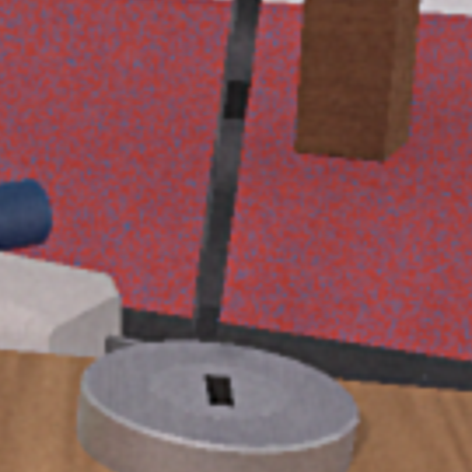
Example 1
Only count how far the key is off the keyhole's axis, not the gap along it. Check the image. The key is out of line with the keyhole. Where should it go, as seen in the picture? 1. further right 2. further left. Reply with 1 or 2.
1
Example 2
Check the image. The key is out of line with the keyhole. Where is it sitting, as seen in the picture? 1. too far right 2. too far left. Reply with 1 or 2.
2
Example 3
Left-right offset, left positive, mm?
2.2 mm
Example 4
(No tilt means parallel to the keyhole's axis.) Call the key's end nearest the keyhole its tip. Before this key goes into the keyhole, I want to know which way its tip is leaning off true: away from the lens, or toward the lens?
Toward the lens
